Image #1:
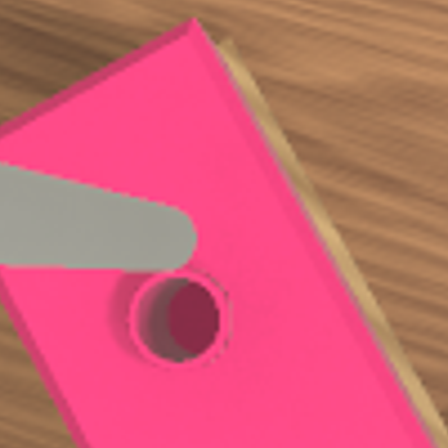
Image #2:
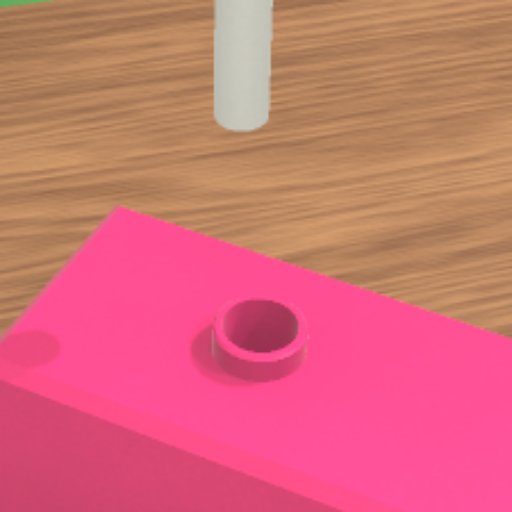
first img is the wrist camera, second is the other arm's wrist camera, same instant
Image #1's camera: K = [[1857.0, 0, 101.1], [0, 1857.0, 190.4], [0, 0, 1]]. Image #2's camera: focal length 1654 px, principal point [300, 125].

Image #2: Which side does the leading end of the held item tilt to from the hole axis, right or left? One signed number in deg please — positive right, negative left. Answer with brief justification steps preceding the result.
Leading end at [241, 114]
10 mm back along its center line: [242, 48]
If it were straight, that would be at [244, 46]
The difference has a component of 1.8 px left
At about 8.34 px/mm, that's 1.8 / 8.34 = 0.2 mm
Its tail end leans asin(0.2 / 10) = 1° that way, so its leading end points right
So: 1
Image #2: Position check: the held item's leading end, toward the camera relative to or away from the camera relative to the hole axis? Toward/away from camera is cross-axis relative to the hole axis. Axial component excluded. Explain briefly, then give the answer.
Leading end at [241, 114], hole at [260, 325]
Gap along the axis ≈ 27.9 mm
Pushed straight in, it lands at [233, 282]
Its miss has a component of 41.2 px away from the camera
Scale that way ≈ 5.17 px/mm
Offset = 41.2 / 5.17 = 8.0 mm
So: Away
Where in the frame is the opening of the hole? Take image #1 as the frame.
[177, 319]
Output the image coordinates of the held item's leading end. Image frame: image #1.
[163, 238]
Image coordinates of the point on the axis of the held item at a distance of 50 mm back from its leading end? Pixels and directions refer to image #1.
[60, 223]
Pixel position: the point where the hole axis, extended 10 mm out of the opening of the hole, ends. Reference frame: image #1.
[167, 320]
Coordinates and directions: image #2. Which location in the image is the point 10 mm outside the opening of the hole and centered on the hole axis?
[263, 267]
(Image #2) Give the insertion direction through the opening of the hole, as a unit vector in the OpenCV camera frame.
[-0.06, 0.80, 0.59]
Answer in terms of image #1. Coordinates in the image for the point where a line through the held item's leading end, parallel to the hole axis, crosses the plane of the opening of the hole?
[193, 246]
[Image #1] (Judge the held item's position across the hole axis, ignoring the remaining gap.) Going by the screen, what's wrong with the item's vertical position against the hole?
It's high
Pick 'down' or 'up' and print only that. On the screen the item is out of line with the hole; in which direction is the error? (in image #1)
up
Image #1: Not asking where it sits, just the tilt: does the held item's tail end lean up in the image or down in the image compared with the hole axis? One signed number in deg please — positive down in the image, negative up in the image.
1
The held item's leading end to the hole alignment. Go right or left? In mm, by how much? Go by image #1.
Left, 1.9 mm
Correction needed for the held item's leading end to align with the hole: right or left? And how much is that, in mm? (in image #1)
Left, 1.9 mm
